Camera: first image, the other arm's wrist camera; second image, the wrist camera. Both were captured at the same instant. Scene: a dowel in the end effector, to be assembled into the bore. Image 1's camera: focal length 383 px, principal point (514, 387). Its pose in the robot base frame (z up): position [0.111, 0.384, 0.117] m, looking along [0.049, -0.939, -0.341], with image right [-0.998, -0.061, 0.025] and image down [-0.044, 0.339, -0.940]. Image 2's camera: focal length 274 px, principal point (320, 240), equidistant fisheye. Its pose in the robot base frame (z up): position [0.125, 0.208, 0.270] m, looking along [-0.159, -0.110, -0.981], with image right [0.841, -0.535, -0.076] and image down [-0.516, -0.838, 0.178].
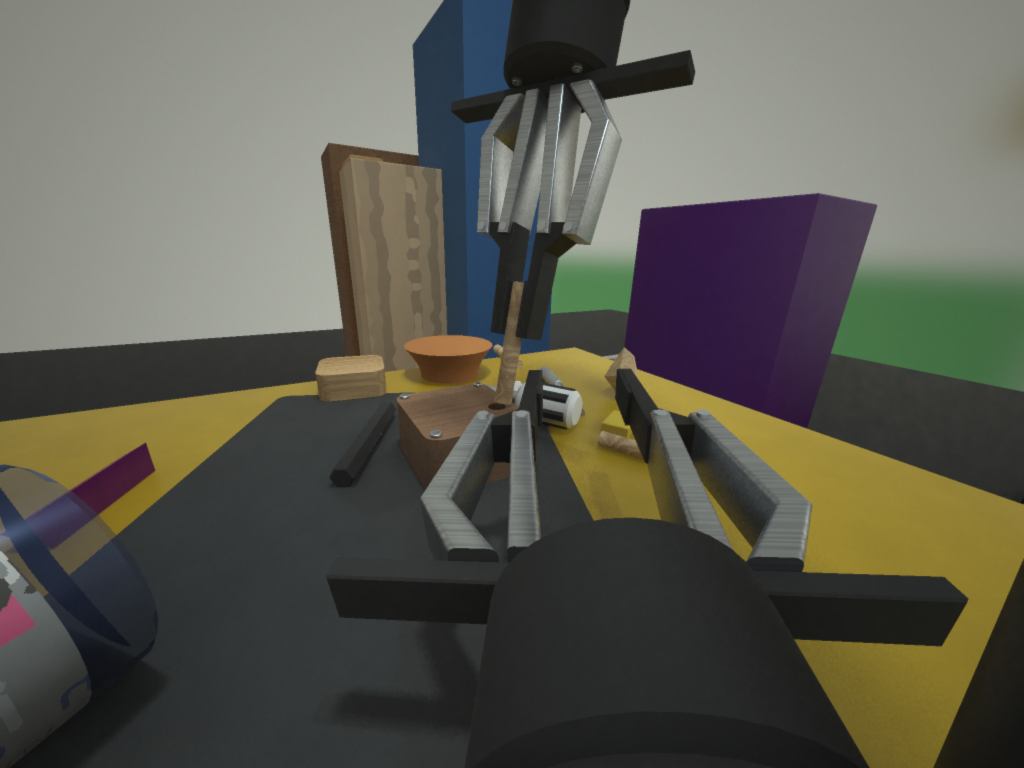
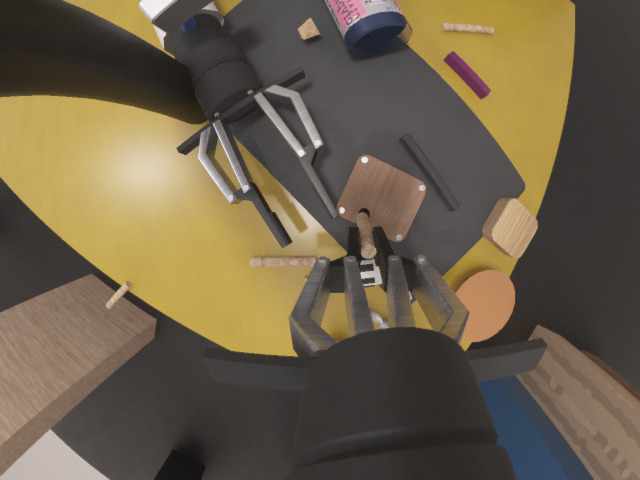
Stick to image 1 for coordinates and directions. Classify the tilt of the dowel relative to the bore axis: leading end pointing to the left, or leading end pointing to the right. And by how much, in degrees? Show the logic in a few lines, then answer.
Leading end at (502, 402)
50 mm back along its center line: (516, 315)
If it were straight, that would be at (504, 315)
The difference has a component of 13.1 px to the right
At about 1.83 px/mm, that's 13.1 / 1.83 = 7.2 mm
Its tail end leans asin(7.2 / 50) = 8° that way, so its leading end points to the left
Answer: Left, 8°
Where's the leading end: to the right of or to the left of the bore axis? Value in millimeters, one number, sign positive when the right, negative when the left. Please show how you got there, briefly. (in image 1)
Leading end at (502, 402), bore at (496, 406)
Gap along the axis ≈ 2.1 mm
Pushed straight in, it lands at (502, 405)
Its miss has a component of 5.9 px to the right
Scale that way ≈ 1.73 px/mm
Offset = 5.9 / 1.73 = 3.4 mm
Answer: +3.4
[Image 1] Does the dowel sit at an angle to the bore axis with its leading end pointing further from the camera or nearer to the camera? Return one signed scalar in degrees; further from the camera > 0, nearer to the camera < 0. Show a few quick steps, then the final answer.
If it were straight, the dowel would be seen about 68° from end-on
It's seen about 78° from end-on
Its tail end leans 78 - 68 = 10° further from the camera, so its leading end points nearer to the camera
Answer: -10
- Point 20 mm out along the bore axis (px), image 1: (497, 373)
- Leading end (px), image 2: (362, 218)
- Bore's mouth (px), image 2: (364, 213)
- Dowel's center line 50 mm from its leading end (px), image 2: (366, 240)
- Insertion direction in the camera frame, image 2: [0.08, -0.18, 0.98]
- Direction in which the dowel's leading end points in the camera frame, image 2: [0.08, -0.39, 0.92]
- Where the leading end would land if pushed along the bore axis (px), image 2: (362, 217)
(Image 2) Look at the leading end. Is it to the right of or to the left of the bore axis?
Left
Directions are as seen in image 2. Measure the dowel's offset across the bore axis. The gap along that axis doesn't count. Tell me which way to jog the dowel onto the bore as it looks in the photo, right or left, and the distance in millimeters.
Right, 1.7 millimeters
